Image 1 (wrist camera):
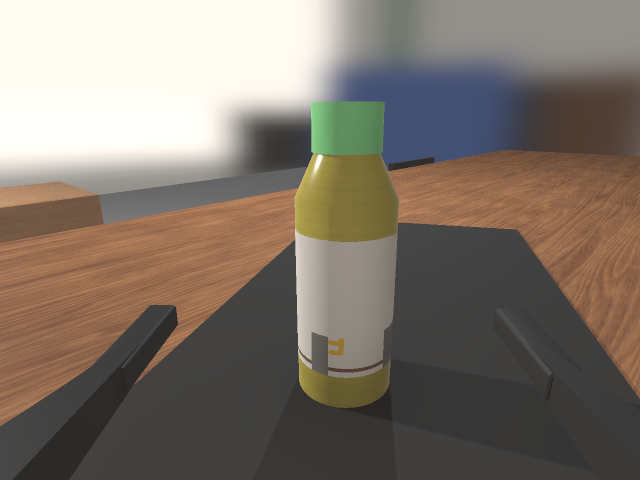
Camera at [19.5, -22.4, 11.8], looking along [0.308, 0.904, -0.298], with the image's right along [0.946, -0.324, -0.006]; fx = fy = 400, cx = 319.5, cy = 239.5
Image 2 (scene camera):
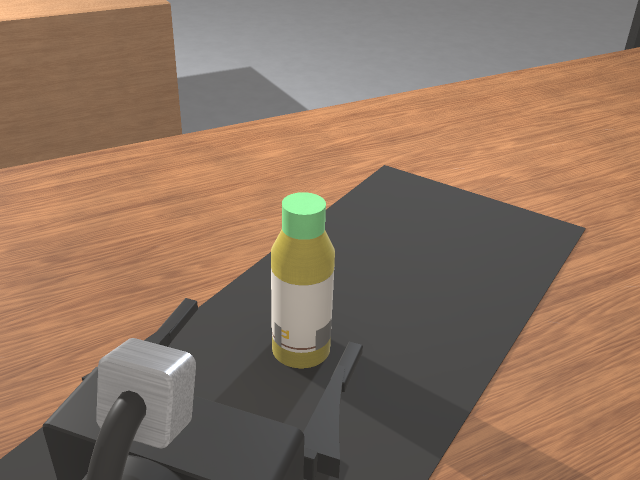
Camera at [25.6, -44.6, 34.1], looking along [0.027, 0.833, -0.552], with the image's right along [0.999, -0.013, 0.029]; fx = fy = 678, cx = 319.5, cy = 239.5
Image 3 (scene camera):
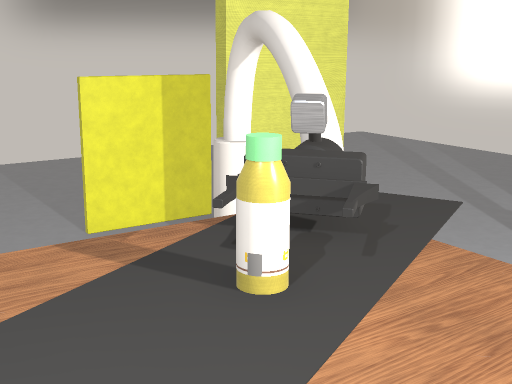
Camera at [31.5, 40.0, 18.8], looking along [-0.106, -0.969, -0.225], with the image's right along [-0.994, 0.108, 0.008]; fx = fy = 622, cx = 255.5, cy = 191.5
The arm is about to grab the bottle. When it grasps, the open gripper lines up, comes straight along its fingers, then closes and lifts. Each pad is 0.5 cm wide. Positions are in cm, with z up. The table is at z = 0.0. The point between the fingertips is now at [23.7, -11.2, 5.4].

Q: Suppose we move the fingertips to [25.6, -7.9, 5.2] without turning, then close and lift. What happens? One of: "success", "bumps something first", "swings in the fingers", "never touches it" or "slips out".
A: success

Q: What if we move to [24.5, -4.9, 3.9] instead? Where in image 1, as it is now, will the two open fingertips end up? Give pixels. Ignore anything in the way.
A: [197, 282] and [409, 284]

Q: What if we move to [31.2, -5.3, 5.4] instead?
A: [326, 243] and [528, 244]

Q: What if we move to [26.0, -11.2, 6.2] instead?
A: [242, 284] and [549, 286]
